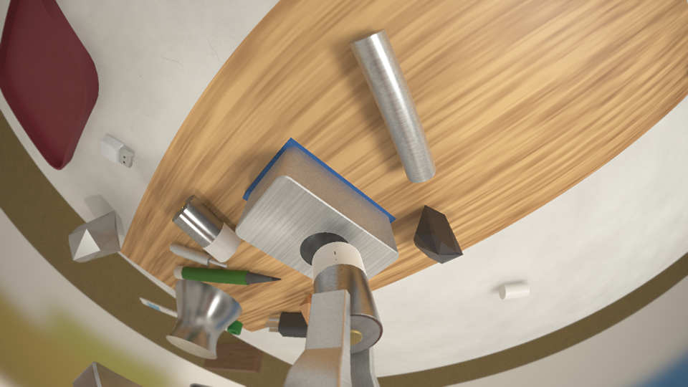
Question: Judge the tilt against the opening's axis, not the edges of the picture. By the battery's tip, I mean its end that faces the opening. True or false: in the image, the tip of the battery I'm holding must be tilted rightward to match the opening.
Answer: True

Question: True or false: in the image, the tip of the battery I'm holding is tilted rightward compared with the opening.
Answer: False

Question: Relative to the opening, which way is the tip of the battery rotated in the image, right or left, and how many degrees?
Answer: Left, 4 degrees

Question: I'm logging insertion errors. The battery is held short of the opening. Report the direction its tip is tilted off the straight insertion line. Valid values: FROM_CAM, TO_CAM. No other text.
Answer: FROM_CAM

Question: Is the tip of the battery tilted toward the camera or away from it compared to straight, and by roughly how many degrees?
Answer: Away from the camera, 11°

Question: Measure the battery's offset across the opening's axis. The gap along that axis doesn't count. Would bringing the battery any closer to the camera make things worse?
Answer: Yes

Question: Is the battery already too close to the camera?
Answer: Yes

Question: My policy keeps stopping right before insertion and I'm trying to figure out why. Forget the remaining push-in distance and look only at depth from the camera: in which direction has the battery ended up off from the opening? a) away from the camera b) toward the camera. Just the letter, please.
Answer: b

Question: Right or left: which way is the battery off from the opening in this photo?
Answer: It's off to the right.

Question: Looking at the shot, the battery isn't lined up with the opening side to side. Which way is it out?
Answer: Right

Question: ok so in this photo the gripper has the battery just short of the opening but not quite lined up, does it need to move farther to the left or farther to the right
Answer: farther to the left
